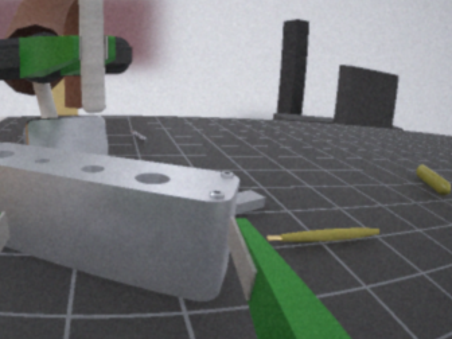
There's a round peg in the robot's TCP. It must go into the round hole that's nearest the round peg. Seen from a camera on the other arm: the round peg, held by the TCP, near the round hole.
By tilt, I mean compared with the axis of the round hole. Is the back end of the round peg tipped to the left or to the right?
left
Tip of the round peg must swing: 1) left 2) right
1
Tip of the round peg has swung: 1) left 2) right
2
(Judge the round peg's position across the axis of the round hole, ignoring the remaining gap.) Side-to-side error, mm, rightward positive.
0.9 mm
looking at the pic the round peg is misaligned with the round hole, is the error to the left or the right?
to the right
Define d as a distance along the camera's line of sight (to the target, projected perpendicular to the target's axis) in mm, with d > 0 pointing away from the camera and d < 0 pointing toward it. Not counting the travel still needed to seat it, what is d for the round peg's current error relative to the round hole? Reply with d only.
6.2
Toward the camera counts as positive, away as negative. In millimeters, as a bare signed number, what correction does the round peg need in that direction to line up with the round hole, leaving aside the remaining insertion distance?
6.2
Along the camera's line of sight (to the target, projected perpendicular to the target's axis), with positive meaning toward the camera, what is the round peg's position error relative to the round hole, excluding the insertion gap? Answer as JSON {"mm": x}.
{"mm": -6.2}
